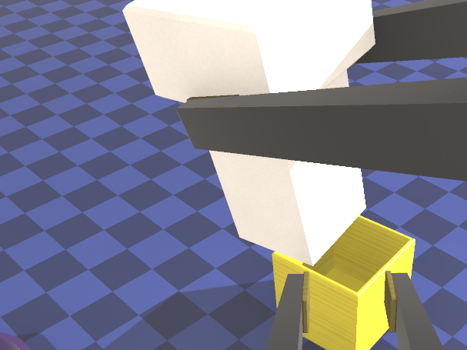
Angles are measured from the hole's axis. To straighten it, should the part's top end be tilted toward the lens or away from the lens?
Away from the lens, 2.5 degrees.
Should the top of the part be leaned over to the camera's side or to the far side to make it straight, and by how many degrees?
To the far side, 2.5 degrees.
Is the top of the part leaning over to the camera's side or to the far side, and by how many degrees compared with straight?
To the camera's side, 2.5 degrees.
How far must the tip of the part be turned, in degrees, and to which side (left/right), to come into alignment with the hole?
8.7 degrees, left
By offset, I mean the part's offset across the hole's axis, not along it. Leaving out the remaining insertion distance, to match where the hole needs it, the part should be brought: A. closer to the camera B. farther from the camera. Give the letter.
B
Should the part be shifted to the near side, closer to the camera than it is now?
No
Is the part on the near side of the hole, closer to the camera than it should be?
Yes
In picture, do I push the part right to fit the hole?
Yes
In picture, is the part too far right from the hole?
No
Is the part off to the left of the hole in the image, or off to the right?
It's off to the left.
